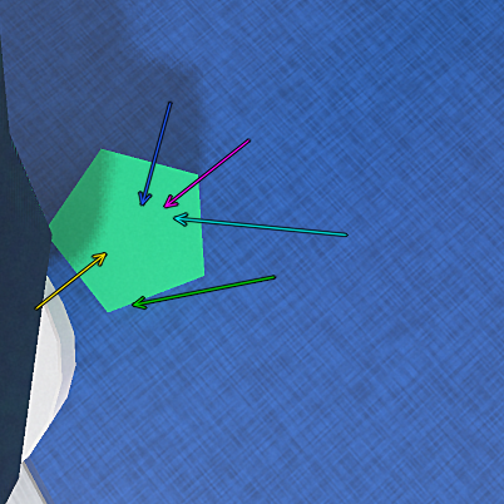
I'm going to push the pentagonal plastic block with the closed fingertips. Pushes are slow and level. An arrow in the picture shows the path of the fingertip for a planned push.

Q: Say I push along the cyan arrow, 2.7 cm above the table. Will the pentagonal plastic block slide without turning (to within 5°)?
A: No
